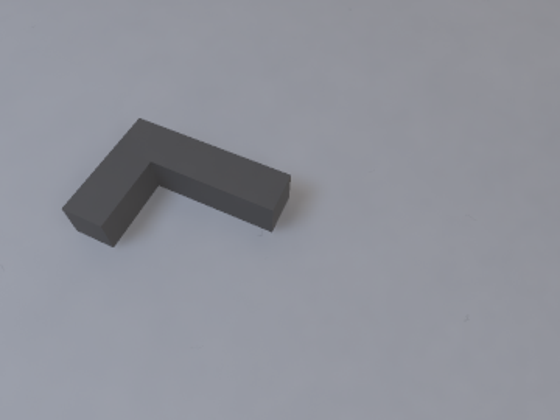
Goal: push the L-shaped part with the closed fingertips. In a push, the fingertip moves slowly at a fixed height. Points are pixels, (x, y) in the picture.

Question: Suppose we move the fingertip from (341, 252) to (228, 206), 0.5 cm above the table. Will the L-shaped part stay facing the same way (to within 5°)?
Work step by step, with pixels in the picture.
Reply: In the picture, it goes mostly left.
The center of mass is at (176, 180). Projected to the push's height, it's at (178, 186).
The push's line passes through the center of mass.
Pushing left, through the center of mass, slides it with almost no turn.
Answer: Yes.
